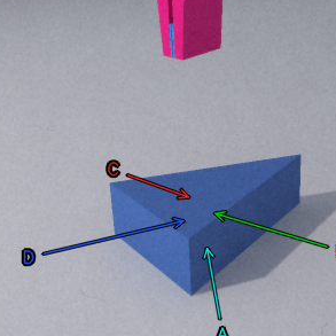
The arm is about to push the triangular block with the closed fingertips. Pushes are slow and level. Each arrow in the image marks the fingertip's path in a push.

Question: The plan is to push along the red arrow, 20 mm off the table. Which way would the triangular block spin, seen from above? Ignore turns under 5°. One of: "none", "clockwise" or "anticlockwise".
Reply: anticlockwise
